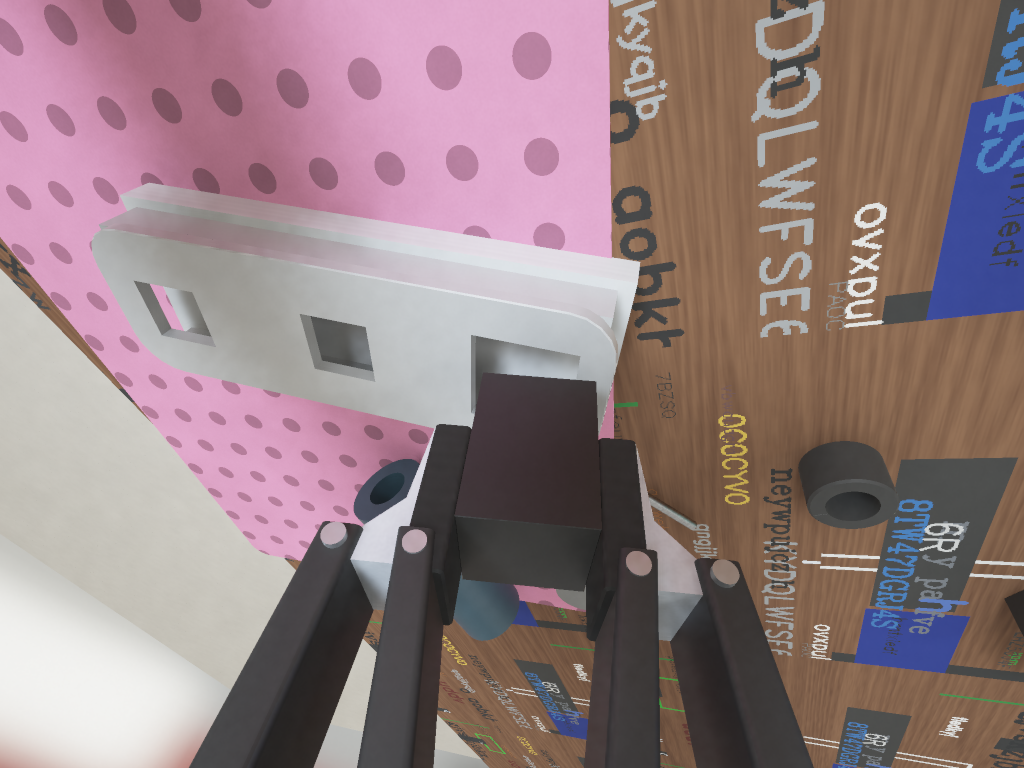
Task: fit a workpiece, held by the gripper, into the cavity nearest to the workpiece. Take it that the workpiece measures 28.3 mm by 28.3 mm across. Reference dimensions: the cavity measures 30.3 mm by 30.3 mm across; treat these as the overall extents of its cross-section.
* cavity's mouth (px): (521, 387)
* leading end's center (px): (536, 414)
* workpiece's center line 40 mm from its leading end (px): (525, 553)
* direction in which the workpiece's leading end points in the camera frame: [0.09, -0.70, 0.71]
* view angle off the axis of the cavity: 43 deg
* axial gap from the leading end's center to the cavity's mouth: 10.7 mm
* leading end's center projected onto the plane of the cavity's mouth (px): (544, 388)
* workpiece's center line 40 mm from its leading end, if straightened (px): (496, 543)
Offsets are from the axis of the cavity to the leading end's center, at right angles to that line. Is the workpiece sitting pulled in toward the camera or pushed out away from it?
Pulled in toward the camera, 2.2 mm.
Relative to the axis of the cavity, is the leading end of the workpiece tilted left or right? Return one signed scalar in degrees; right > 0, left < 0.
-9
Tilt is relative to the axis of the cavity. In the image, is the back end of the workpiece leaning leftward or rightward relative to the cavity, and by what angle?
Rightward, 9°
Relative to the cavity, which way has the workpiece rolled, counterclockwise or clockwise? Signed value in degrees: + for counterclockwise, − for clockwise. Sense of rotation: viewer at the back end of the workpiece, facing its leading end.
1
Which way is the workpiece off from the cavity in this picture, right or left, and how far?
Right, 6.5 mm
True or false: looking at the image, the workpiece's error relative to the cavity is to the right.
True
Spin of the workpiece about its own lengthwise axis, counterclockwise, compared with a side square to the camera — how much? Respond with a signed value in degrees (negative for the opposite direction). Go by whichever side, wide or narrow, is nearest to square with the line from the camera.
0
